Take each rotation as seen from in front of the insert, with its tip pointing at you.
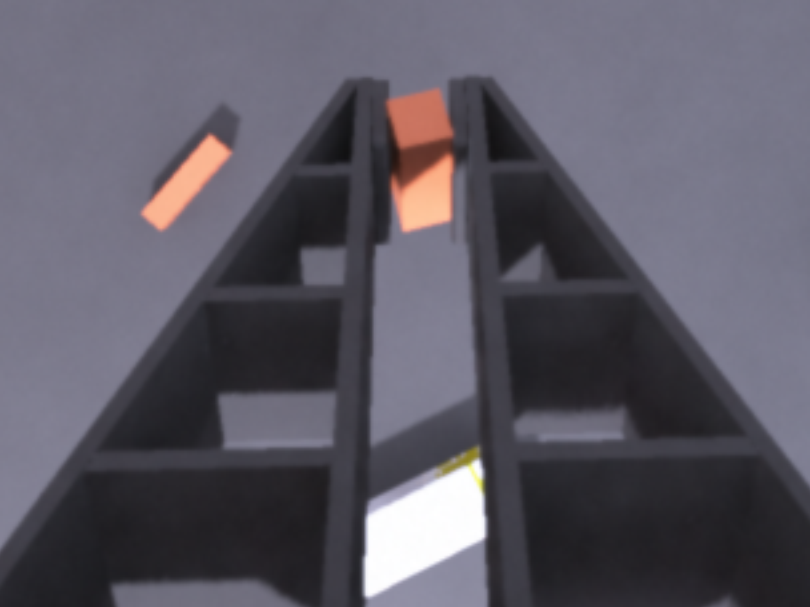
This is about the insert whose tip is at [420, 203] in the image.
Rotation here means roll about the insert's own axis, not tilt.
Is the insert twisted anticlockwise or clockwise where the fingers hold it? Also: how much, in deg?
13.7° clockwise
